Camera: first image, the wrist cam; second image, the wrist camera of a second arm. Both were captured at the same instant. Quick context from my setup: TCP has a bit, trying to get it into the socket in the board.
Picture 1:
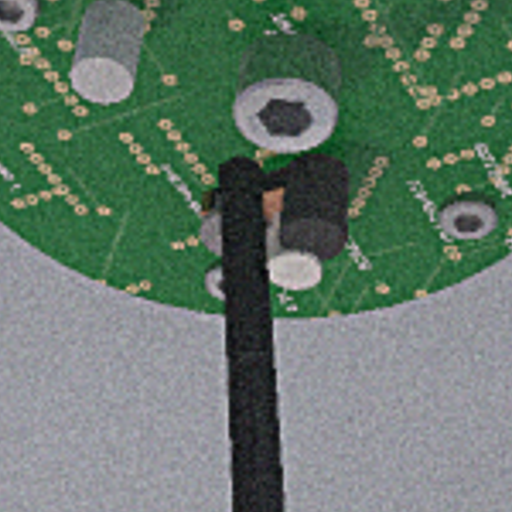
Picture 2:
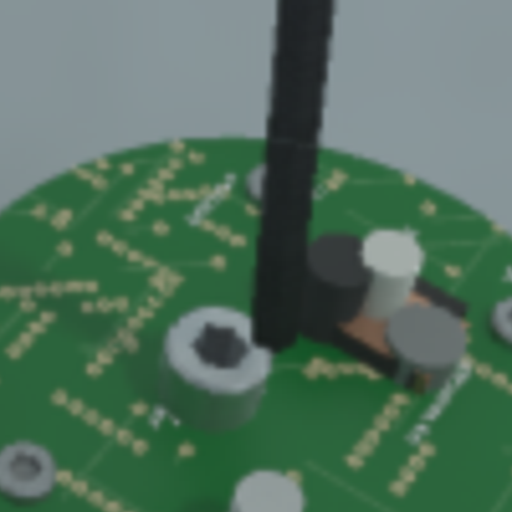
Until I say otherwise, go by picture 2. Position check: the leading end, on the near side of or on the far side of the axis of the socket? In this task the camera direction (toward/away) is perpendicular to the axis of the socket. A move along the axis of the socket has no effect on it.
Near side
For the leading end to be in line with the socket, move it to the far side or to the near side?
Far side
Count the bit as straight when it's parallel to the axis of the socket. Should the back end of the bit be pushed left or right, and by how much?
Right, 7.6°
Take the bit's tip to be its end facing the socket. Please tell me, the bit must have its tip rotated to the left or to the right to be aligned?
To the left.
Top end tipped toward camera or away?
away
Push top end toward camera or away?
toward
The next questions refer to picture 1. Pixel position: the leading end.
(239, 170)
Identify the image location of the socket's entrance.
(285, 119)
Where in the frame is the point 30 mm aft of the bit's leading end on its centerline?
(256, 465)
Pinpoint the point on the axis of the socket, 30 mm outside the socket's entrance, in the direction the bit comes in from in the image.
(255, 417)
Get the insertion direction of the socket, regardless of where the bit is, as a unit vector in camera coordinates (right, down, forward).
[0.14, -0.77, 0.62]
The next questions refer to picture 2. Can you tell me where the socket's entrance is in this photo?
(220, 346)
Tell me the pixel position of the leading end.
(273, 337)
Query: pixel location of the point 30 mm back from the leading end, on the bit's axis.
(303, 32)
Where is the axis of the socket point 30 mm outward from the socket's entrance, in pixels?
(292, 79)
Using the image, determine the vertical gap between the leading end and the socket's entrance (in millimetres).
4.2 mm
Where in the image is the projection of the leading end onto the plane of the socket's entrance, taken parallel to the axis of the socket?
(263, 369)
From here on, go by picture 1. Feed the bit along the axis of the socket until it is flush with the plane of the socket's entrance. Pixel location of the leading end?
(244, 133)
